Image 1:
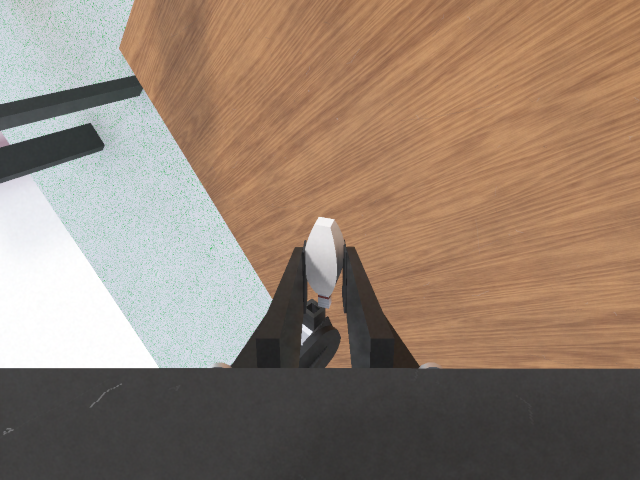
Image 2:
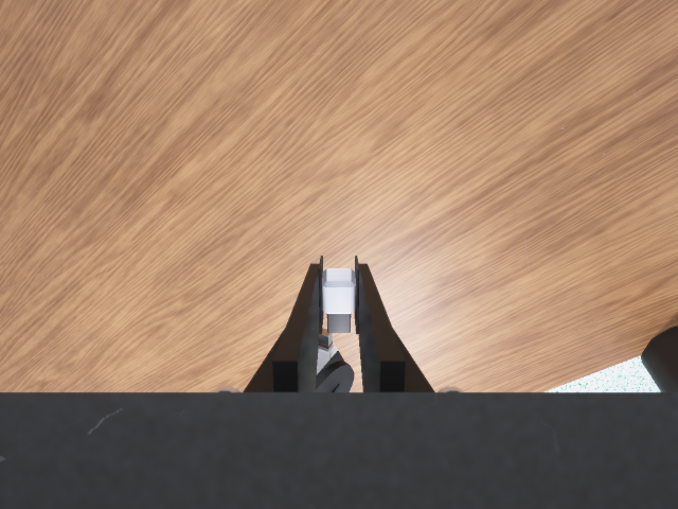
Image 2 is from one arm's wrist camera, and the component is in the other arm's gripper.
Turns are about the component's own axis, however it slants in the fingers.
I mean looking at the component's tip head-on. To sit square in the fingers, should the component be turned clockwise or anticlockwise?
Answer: clockwise

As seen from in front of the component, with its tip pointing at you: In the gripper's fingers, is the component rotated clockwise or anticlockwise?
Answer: anticlockwise

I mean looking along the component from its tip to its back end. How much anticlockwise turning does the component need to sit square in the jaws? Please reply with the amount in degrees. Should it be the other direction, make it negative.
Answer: -17.8

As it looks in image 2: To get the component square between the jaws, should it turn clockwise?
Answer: yes
